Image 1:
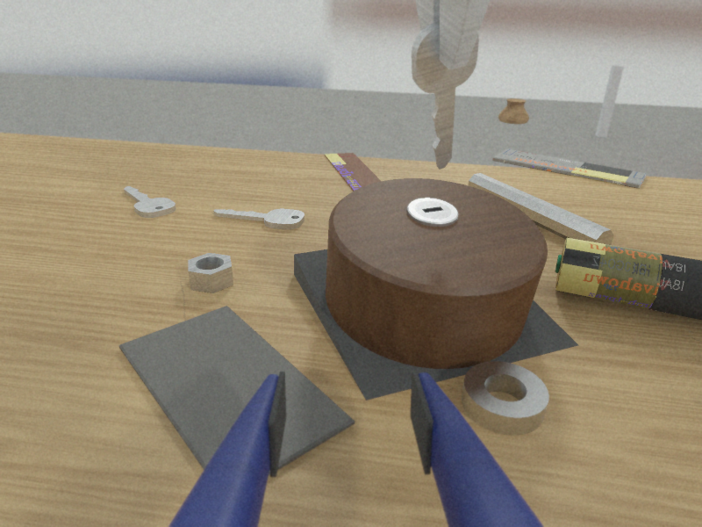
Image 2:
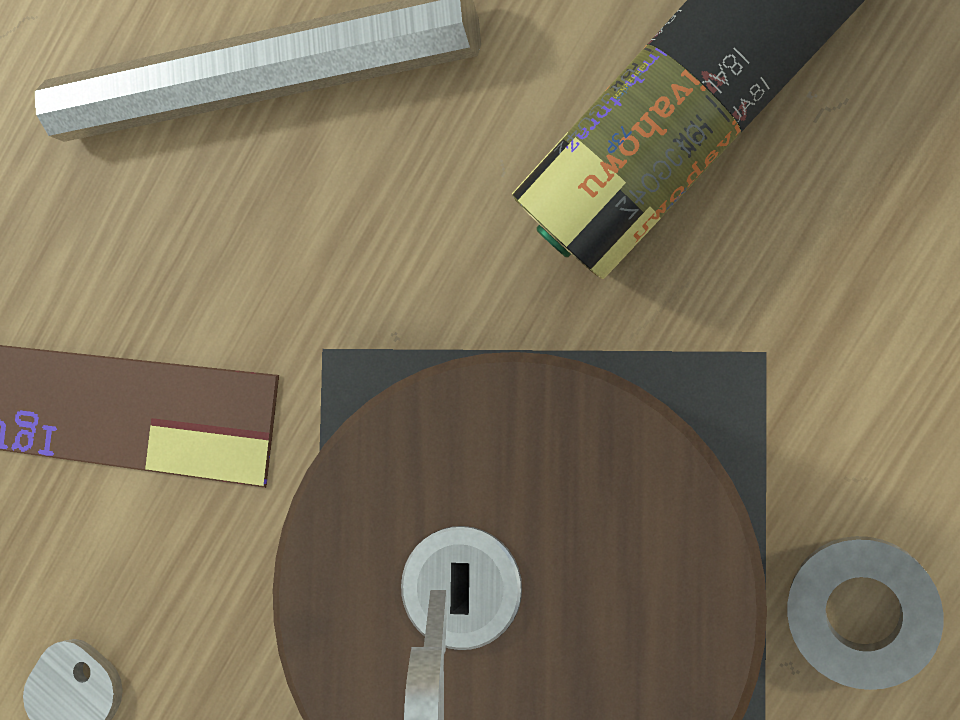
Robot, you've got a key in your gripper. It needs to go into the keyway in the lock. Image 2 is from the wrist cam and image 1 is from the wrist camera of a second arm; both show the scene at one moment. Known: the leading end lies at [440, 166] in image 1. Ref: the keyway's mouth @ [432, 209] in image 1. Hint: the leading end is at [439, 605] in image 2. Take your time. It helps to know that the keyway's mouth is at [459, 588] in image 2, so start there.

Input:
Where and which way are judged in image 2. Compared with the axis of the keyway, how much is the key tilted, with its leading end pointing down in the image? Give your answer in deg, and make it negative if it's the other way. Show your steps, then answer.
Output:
Leading end at [439, 605]
20 mm back along its center line: [432, 674]
If it were straight, that would be at [403, 632]
The difference has a component of 42.2 px down in the image
At about 9.1 px/mm, that's 42.2 / 9.1 = 4.6 mm
Its tail end leans asin(4.6 / 20) = 13° that way, so its leading end points up in the image
=> -13
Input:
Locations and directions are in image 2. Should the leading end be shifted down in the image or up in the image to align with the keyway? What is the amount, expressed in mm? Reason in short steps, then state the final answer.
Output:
Leading end at [439, 605], keyway at [459, 588]
Gap along the axis ≈ 16.0 mm
Pushed straight in, it lands at [461, 588]
Its miss has a component of 0.2 px down in the image
Scale that way ≈ 7.06 px/mm
Offset = 0.2 / 7.06 = 0.0 mm
=> 0.0 mm
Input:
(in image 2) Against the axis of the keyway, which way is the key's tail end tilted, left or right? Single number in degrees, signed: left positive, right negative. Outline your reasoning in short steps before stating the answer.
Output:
Leading end at [439, 605]
20 mm back along its center line: [432, 674]
If it were straight, that would be at [403, 632]
The difference has a component of 27.6 px right
At about 8.77 px/mm, that's 27.6 / 8.77 = 3.1 mm
Its tail end leans asin(3.1 / 20) = 9° that way, so its leading end points left
=> -9
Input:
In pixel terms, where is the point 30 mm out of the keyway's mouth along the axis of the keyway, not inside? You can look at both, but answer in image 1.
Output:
[447, 124]
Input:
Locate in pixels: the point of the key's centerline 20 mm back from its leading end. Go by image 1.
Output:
[442, 112]
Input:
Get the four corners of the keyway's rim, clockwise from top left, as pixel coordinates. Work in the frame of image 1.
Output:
[421, 209], [440, 206], [444, 210], [425, 212]
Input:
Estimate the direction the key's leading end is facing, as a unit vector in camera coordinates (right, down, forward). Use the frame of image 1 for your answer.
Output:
[0.09, 0.67, 0.74]
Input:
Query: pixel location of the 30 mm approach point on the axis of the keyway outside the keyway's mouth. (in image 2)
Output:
[413, 623]
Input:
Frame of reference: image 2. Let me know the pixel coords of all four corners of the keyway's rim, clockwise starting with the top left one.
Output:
[451, 562], [469, 563], [468, 614], [450, 614]
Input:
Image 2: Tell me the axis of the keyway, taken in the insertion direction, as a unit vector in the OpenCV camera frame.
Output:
[0.16, 0.06, 0.98]
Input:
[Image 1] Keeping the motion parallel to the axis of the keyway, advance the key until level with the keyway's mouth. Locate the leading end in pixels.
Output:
[433, 210]
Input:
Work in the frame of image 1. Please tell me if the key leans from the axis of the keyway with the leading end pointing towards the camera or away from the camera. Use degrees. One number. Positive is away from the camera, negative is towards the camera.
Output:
15
